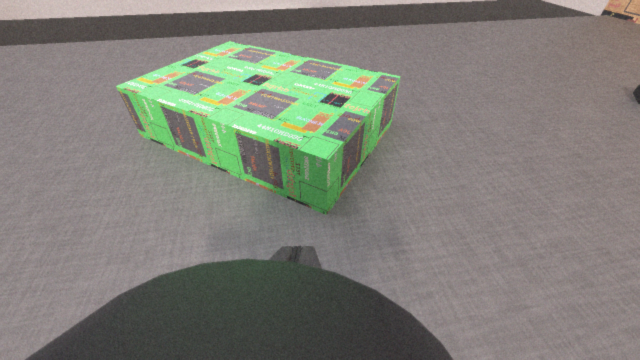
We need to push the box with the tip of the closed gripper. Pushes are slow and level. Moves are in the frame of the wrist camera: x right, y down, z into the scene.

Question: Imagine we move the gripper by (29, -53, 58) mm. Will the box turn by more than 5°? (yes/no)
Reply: yes

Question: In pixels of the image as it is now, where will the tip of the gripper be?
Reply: (342, 163)
